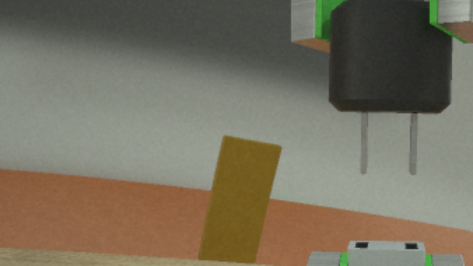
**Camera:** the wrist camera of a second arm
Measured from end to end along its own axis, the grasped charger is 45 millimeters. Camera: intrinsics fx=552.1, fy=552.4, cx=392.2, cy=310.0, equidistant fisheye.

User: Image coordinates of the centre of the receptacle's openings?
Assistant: x=386, y=245
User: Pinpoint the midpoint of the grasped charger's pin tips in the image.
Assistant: x=388, y=173
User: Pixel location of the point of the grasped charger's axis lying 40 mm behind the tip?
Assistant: x=391, y=22
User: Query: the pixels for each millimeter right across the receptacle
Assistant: 3.9
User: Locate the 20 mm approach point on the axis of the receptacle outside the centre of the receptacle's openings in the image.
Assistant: x=388, y=167
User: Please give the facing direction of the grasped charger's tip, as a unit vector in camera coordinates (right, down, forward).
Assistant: [-0.02, 0.95, 0.31]
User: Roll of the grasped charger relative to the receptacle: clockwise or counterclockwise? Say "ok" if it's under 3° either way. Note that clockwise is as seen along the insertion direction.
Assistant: ok
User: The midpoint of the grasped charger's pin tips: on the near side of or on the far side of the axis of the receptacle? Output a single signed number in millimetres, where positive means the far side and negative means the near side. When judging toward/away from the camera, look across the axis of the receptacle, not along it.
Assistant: +6
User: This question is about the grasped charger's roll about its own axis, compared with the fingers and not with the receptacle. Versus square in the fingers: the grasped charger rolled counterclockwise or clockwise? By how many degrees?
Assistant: counterclockwise, 29°
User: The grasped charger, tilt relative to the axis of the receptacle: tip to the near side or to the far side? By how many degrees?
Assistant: 0°
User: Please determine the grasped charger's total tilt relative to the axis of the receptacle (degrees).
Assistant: 0°
